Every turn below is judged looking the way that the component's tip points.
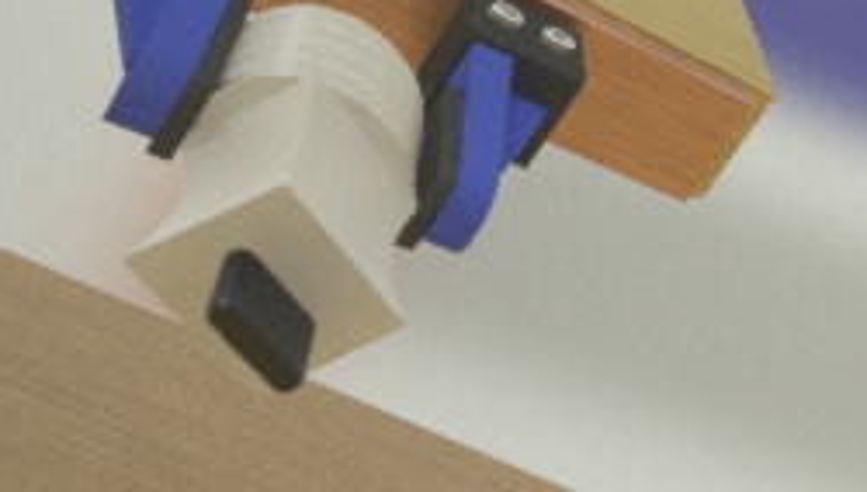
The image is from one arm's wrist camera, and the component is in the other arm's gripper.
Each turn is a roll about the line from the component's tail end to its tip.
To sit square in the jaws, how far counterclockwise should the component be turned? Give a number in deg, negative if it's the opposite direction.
-32
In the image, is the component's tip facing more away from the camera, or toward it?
toward
